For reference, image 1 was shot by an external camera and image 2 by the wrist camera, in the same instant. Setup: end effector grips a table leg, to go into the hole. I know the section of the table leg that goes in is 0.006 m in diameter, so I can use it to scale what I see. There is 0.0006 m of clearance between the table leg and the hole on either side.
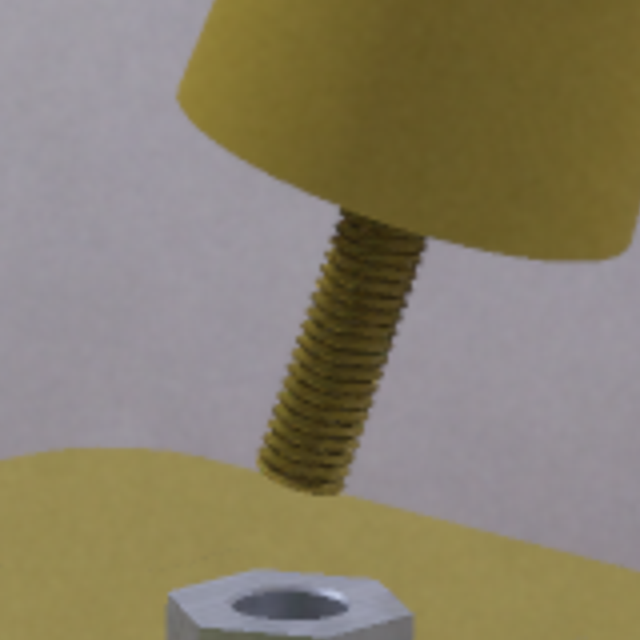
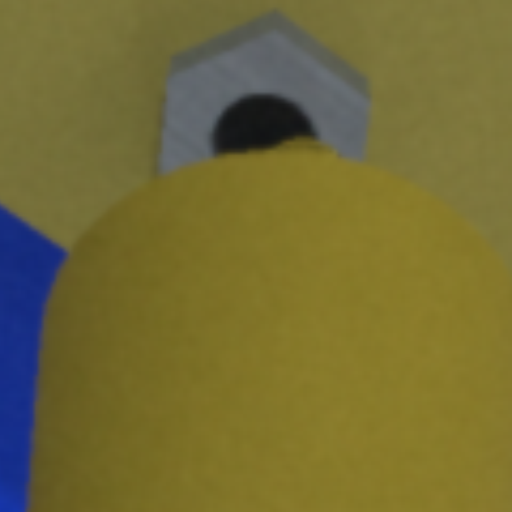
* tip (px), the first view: (298,476)
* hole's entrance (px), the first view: (289,602)
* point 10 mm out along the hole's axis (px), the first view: (294,445)
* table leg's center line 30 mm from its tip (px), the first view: (450,32)
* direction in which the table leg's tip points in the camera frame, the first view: [-0.32, 0.93, 0.21]
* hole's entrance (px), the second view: (263,148)
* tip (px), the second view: (305,176)
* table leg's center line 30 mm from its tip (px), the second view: (279,460)
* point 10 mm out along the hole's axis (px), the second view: (261,187)
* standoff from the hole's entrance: 7.3 mm
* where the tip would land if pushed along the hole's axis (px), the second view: (305,148)
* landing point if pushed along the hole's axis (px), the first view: (295,590)
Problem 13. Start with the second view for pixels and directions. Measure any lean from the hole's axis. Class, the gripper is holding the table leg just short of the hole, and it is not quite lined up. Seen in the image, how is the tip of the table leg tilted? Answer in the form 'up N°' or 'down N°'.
up 17°
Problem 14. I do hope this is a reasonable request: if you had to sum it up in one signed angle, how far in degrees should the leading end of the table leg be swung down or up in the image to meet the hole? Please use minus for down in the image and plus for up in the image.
-17°
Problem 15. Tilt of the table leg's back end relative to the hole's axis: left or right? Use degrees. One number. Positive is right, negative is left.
-3
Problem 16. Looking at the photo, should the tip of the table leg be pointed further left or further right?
It should be pointed further left.
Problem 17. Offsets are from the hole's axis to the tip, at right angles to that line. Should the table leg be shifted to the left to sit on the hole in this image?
Yes
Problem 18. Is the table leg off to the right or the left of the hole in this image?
The right
